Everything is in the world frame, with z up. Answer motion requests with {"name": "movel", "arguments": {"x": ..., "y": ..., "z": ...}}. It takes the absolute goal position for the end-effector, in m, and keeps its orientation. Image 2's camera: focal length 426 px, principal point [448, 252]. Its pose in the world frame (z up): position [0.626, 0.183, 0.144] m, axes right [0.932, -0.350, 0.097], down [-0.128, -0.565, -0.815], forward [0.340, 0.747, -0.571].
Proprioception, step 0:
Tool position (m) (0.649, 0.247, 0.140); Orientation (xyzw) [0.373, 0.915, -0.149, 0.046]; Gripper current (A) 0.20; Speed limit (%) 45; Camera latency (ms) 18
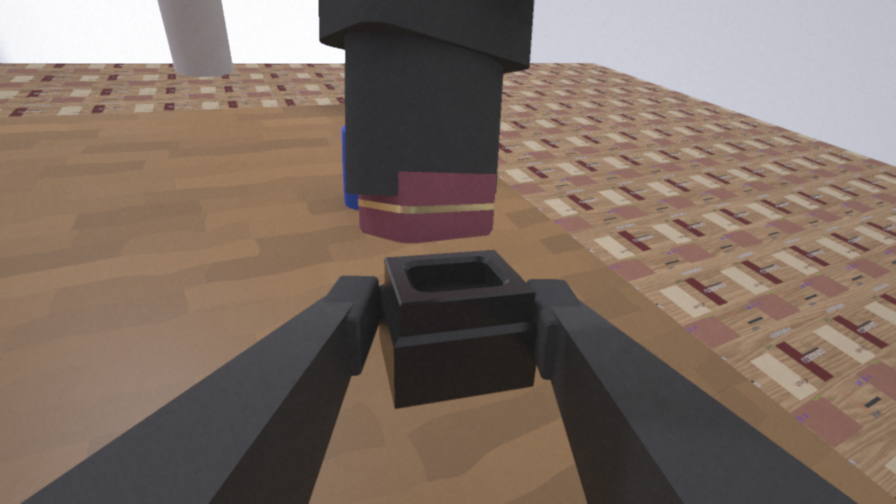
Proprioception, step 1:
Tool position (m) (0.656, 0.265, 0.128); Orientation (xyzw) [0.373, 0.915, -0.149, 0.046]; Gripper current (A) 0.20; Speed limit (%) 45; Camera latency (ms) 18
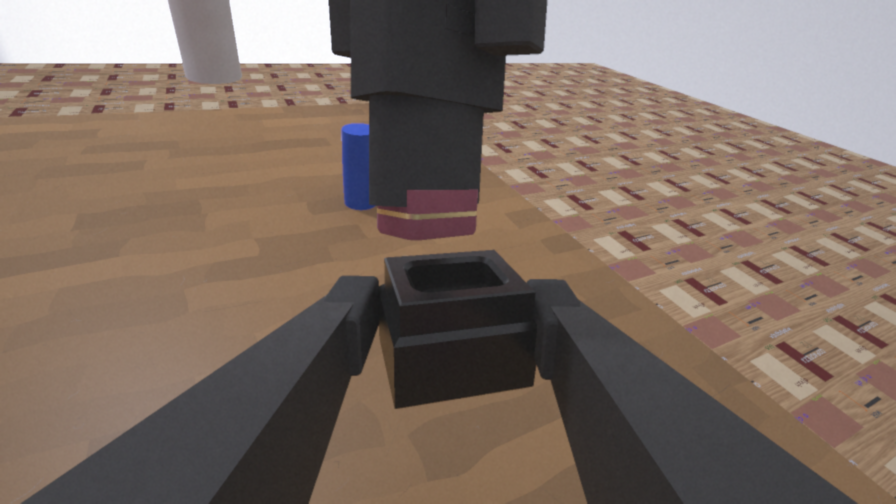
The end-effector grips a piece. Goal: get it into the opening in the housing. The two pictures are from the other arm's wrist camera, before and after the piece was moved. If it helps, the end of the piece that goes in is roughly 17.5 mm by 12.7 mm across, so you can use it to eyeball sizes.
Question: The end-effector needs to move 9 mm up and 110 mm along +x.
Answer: {"name": "movel", "arguments": {"x": 0.766, "y": 0.265, "z": 0.137}}
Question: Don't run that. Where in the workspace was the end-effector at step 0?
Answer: (0.649, 0.247, 0.140)
